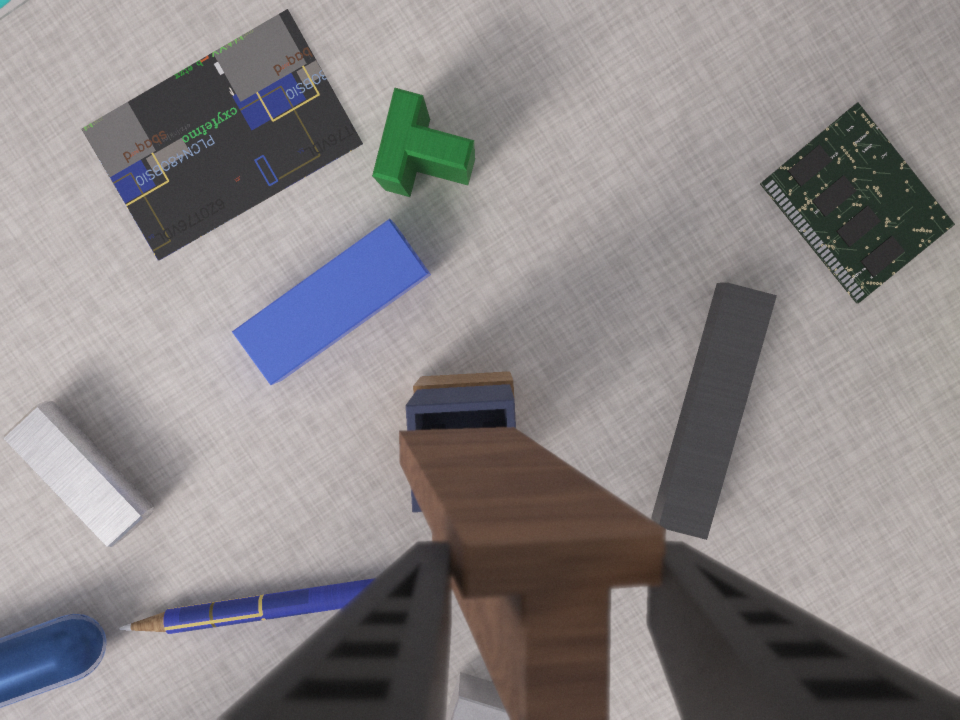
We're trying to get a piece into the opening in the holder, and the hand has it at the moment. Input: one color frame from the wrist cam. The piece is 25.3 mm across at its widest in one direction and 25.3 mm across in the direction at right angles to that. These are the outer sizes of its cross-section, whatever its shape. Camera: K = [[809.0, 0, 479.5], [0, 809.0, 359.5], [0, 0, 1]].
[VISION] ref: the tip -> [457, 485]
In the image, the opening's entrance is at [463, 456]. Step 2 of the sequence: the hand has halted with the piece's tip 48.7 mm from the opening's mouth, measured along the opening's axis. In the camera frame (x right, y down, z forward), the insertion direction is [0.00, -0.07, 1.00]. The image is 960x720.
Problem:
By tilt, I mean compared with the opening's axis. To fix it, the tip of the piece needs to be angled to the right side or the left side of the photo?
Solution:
It needs to be angled to the right side.

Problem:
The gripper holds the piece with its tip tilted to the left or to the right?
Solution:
The tip is tilted to the left.

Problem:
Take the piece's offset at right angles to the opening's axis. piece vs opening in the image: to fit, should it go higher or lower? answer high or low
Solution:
low

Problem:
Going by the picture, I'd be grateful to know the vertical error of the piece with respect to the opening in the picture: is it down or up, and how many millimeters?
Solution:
Up, 3.1 mm

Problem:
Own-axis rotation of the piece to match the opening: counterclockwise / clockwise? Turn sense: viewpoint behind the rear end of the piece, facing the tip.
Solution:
Counterclockwise

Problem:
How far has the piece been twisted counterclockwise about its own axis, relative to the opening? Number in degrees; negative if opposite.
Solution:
-3

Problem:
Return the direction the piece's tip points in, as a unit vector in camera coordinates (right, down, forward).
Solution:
[-0.19, -0.08, 0.98]

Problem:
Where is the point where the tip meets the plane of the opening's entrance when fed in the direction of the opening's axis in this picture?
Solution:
[462, 445]

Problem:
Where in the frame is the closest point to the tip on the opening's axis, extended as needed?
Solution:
[457, 499]

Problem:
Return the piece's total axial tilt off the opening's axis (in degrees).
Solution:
11
